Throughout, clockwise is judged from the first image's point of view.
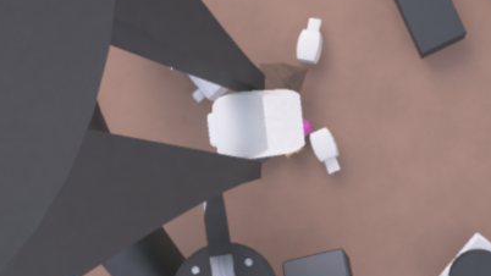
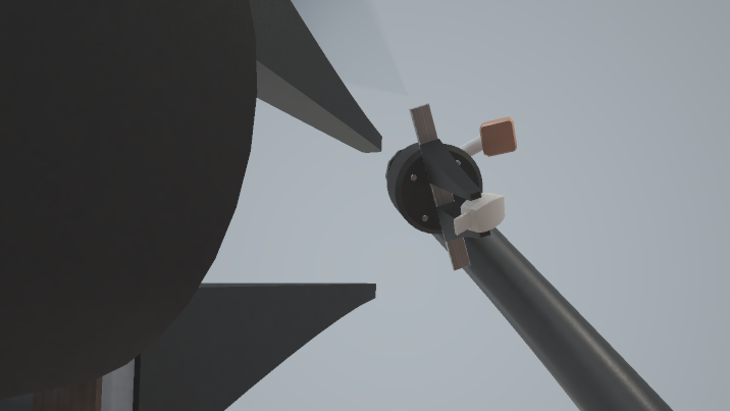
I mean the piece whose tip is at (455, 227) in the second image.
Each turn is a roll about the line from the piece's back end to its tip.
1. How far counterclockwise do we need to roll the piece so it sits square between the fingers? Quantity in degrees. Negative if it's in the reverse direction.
-11
